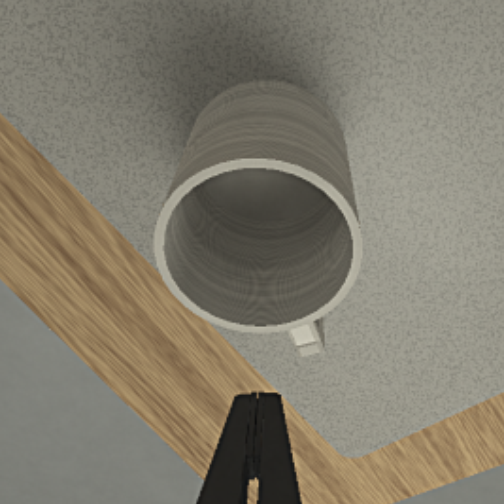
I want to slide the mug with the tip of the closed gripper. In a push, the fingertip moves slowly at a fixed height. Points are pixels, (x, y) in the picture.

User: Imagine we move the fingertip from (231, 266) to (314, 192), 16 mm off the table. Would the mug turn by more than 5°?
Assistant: Yes
